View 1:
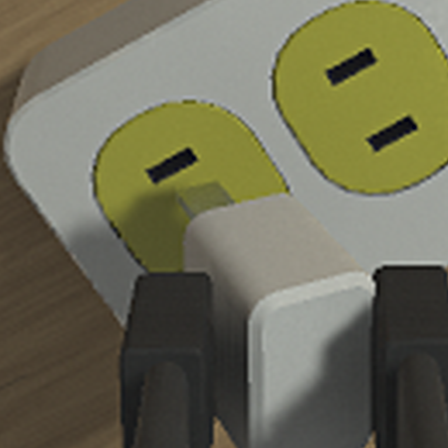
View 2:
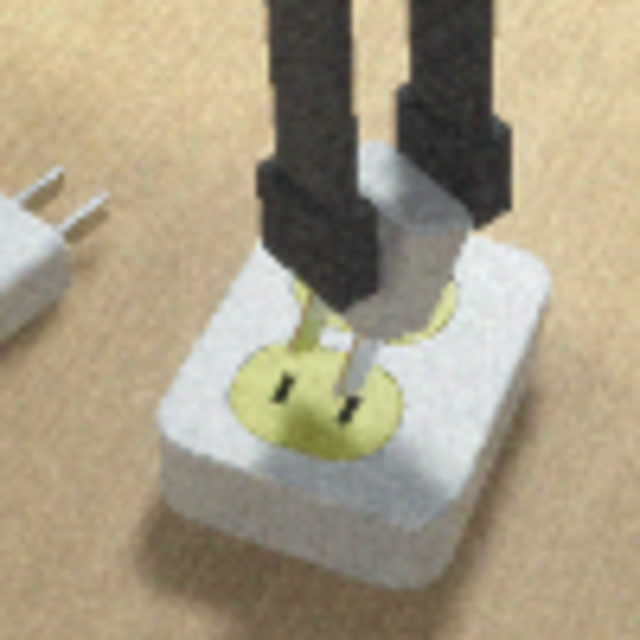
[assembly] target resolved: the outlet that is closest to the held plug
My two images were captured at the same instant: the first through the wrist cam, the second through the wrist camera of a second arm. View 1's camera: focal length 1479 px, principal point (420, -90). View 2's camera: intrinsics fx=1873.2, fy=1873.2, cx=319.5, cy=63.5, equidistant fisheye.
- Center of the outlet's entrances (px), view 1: (194, 198)
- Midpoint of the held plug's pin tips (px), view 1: (196, 228)
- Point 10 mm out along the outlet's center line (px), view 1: (193, 232)
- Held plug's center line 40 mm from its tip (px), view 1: (313, 376)
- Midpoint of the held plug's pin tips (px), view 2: (322, 374)
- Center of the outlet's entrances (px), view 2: (316, 399)
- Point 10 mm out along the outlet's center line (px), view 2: (318, 363)
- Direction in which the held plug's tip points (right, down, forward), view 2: [-0.31, 0.86, 0.41]
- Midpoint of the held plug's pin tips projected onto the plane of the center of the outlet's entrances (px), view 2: (320, 401)
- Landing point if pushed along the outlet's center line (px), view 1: (197, 202)

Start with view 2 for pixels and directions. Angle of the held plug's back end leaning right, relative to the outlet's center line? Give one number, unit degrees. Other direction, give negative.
15.7

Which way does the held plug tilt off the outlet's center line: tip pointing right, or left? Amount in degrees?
Left, 15.7°

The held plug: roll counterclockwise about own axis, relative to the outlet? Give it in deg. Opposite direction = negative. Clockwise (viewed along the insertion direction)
-29.4

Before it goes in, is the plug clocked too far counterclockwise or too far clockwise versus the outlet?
clockwise

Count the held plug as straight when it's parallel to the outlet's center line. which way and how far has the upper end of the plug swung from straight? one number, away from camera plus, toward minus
+14.6°

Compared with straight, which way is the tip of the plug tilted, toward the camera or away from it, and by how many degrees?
Toward the camera, 14.6°

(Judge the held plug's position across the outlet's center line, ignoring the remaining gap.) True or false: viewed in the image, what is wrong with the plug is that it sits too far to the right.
True
